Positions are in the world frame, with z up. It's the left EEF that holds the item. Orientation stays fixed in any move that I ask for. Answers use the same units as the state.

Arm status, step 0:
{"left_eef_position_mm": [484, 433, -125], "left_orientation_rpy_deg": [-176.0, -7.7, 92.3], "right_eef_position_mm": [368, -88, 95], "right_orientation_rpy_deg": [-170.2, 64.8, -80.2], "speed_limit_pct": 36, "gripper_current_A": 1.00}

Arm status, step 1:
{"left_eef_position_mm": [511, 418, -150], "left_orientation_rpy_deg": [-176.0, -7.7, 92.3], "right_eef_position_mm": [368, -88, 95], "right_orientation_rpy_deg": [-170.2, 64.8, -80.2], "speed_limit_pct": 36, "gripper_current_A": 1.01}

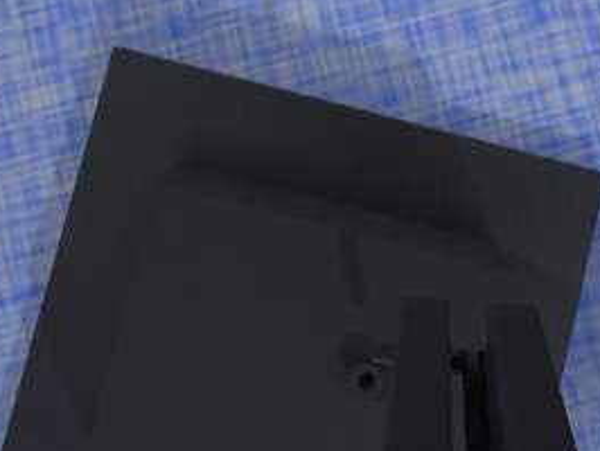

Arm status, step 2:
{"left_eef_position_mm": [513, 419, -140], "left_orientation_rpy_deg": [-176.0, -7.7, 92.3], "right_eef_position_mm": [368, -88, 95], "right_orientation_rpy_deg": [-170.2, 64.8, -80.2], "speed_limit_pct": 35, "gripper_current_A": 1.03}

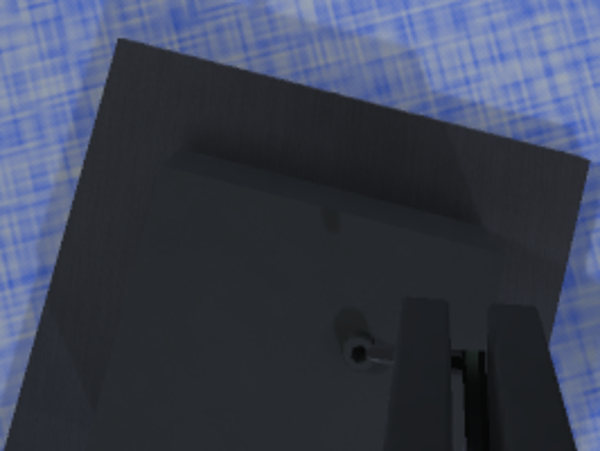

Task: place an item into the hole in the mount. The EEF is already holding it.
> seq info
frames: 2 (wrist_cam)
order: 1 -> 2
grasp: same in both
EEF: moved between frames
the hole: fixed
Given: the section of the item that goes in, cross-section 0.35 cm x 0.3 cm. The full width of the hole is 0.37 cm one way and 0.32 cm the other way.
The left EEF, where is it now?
[513, 419, -140]
